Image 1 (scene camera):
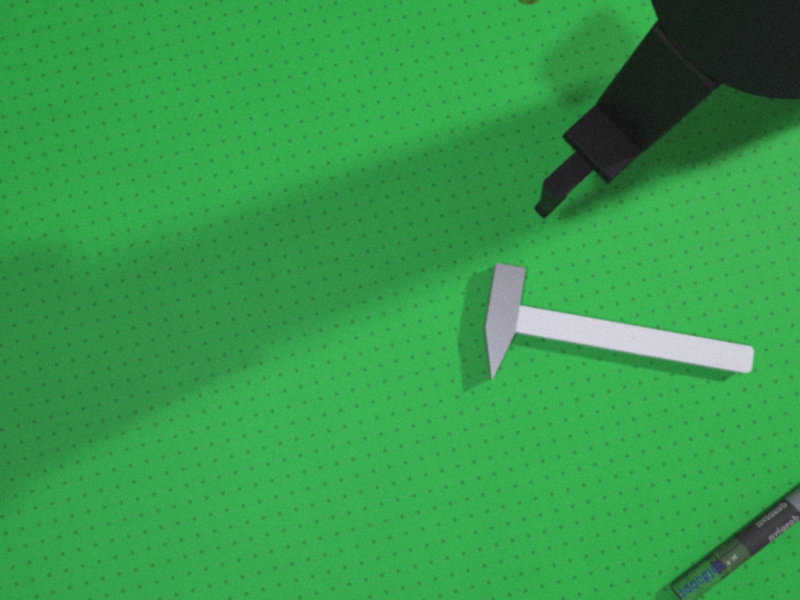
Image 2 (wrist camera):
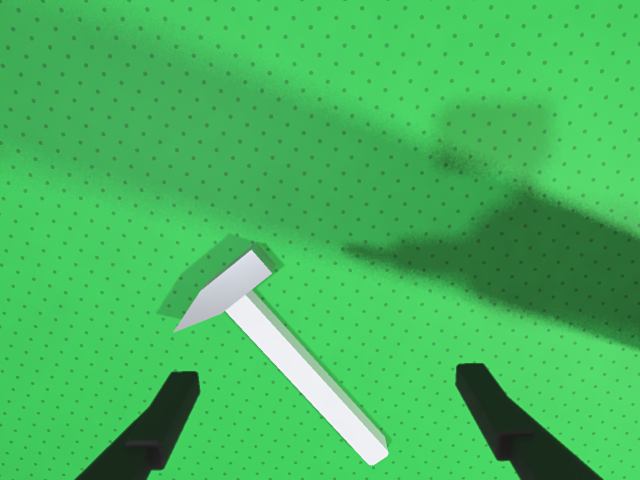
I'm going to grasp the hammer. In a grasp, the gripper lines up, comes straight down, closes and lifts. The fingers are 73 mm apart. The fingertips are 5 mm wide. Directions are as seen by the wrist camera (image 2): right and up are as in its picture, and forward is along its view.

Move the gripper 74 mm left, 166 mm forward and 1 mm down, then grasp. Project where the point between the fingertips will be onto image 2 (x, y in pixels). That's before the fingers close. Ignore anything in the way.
(216, 298)

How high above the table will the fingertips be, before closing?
10 mm

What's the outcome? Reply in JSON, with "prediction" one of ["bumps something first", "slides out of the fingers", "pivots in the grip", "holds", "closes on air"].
{"prediction": "holds"}
